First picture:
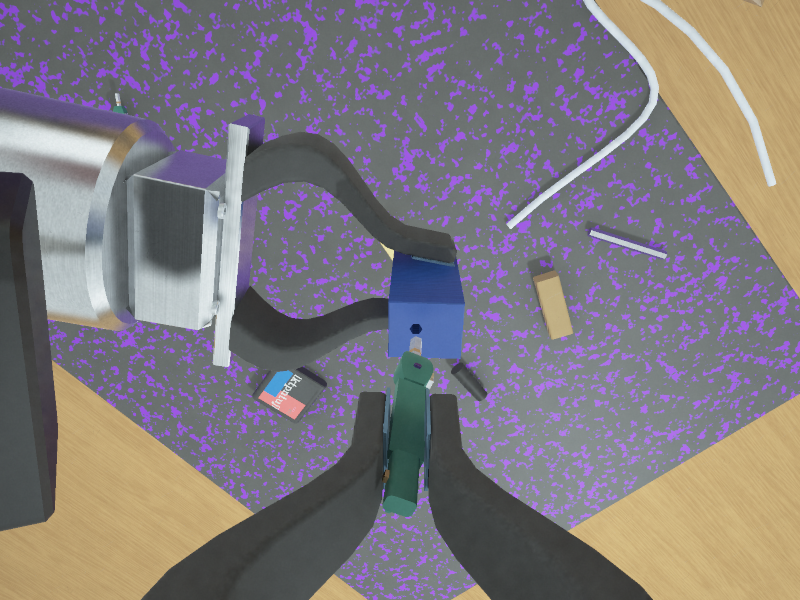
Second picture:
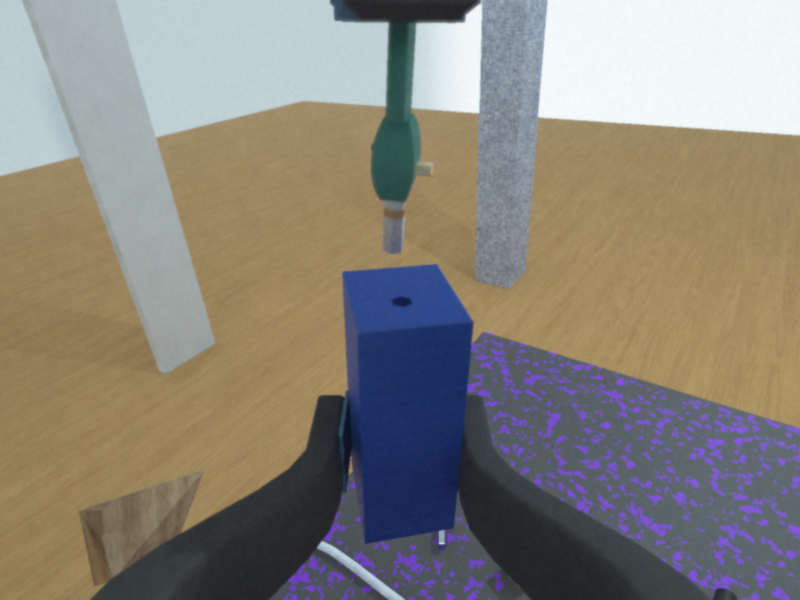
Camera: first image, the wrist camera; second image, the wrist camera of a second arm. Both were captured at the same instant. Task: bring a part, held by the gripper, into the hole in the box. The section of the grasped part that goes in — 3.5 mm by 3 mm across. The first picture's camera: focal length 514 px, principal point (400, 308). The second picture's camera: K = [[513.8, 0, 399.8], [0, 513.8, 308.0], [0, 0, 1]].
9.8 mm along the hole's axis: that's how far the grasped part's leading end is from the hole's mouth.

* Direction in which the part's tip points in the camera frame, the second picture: [-0.05, 0.84, 0.54]
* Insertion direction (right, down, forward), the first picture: [0.03, -0.46, 0.89]
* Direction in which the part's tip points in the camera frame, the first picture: [0.08, -0.48, 0.87]
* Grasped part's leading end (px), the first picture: (416, 341)
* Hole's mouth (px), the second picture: (401, 301)
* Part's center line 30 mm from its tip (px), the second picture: (402, 44)
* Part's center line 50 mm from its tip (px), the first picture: (402, 476)
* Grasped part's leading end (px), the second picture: (392, 249)
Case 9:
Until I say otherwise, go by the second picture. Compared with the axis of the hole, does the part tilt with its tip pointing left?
Yes
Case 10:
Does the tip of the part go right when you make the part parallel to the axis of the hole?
Yes
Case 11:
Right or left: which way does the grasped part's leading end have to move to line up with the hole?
Right
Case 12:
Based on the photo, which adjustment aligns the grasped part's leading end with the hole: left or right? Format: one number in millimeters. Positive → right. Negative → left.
2
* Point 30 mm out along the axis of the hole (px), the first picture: (415, 388)
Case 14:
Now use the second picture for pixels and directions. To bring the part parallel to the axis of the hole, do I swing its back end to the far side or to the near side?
Far side
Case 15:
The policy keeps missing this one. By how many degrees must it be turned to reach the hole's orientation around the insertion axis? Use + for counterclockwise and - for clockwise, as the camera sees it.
20°
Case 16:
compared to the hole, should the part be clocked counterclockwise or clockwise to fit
counterclockwise
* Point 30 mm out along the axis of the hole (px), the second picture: (404, 119)
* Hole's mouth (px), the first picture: (415, 329)
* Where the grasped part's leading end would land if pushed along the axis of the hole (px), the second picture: (392, 302)
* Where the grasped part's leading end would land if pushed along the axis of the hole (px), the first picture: (416, 324)
